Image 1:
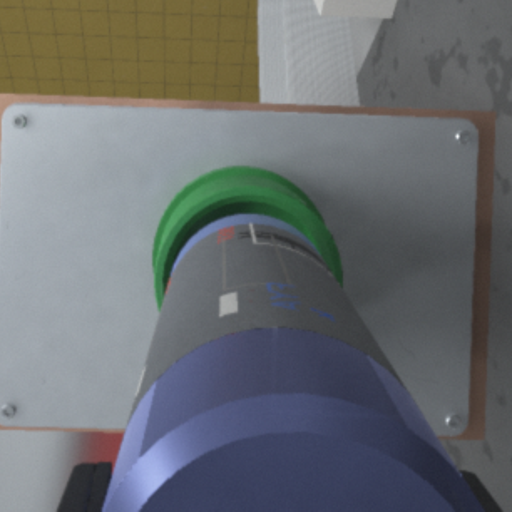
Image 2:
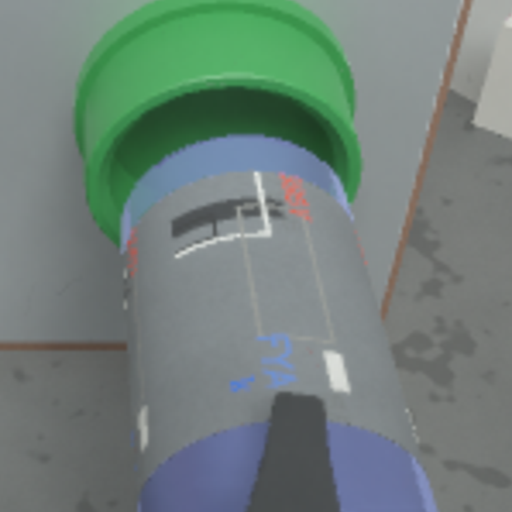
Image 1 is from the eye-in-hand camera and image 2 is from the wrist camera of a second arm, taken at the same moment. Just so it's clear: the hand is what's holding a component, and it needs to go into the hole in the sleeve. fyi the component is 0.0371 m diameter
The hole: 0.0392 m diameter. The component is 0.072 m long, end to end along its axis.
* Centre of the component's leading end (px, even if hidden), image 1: (249, 292)
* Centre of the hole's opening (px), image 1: (249, 281)
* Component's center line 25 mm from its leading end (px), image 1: (257, 346)
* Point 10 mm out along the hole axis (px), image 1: (253, 297)
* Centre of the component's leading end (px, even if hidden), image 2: (231, 216)
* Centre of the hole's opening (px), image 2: (221, 185)
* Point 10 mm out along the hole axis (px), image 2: (227, 225)
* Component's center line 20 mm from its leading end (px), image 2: (246, 301)
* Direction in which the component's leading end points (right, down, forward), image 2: [0.05, -0.66, 0.75]
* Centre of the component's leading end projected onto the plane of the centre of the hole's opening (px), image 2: (226, 181)
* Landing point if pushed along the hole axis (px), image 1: (245, 278)
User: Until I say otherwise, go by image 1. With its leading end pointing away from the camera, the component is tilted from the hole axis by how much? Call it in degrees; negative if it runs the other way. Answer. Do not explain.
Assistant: +1
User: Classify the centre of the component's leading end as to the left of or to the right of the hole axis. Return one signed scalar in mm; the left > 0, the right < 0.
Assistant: +0.7
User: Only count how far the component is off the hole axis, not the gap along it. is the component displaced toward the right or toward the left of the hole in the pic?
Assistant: toward the left
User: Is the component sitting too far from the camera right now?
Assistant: No
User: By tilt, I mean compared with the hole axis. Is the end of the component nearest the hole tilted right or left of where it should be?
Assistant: right
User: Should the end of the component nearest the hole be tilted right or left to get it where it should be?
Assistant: left
